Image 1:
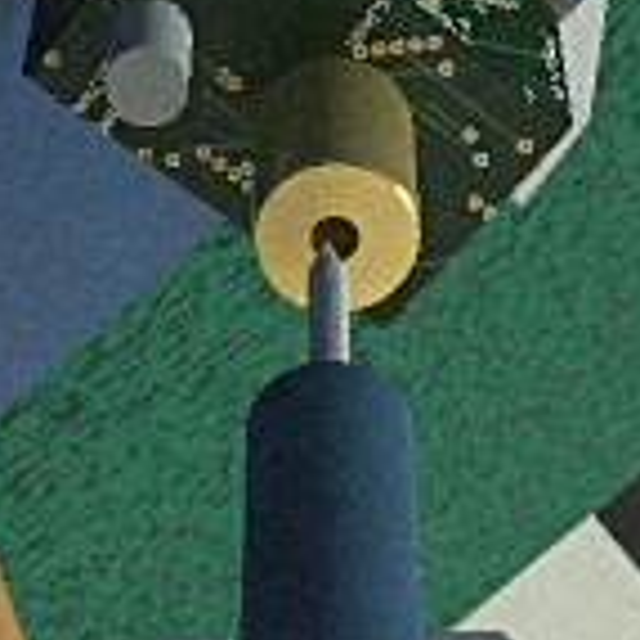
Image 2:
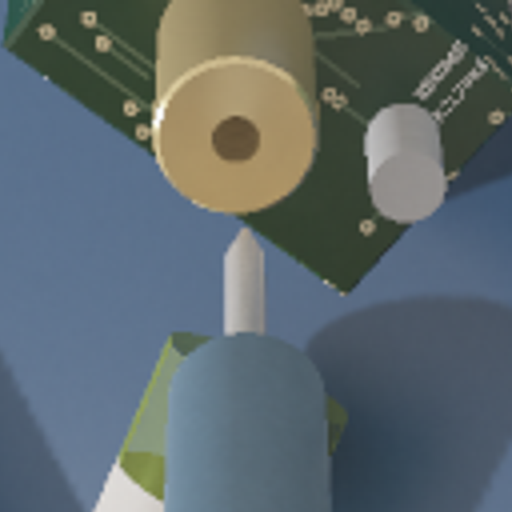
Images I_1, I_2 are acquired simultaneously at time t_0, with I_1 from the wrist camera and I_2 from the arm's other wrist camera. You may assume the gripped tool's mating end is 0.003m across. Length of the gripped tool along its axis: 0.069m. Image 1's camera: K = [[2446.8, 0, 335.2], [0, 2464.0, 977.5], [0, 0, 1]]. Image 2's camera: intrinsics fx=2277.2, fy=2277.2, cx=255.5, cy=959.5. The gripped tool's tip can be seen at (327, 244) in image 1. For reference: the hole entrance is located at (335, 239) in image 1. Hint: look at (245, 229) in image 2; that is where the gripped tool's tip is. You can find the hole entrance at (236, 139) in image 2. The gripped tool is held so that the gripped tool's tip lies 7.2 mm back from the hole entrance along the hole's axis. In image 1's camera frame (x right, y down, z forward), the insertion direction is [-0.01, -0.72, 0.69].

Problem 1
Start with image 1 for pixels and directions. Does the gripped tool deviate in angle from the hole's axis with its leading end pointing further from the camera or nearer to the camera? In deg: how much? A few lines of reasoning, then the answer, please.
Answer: Leading end at (327, 244)
30 mm back along its center line: (329, 484)
If it were straight, that would be at (329, 484)
The difference has a component of 0.0 px nearer to the camera
At about 12.88 px/mm, that's 0.0 / 12.88 = 0.0 mm
Its rear end leans asin(0.0 / 30) = 0° that way
=> 0 degrees

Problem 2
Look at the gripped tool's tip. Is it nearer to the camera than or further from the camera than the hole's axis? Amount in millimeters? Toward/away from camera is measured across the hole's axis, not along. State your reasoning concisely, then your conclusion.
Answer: Image 1: leading end at (327, 244), hole at (335, 239)
Image 2: leading end at (245, 229), hole at (236, 139)
Let g be the gap along the axis, d the offset away from image 1's camera, and s the offset to the right in image 1
s ≈ -0.6 mm
In image 1 it looks 0.3 mm out along the axis: 0.5 g + 0.87 d = 0.3
In image 2 it looks 6.6 mm out along the axis: 0.45 g - 0.89 d + 0.01 s = 6.6
Solving: g = 7.2 mm, d = -3.8 mm
=> Nearer, 3.8 mm

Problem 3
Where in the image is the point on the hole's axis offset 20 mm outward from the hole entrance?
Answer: (337, 385)

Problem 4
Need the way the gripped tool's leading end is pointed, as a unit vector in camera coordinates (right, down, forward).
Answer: [-0.01, -0.72, 0.69]

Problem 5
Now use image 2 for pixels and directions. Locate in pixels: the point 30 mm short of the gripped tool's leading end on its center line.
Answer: (247, 450)

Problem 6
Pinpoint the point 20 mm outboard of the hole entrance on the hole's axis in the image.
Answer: (236, 270)

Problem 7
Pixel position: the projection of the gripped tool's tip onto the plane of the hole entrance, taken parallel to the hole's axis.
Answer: (244, 184)

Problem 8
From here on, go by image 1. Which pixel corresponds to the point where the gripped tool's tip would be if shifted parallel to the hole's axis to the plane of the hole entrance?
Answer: (326, 194)
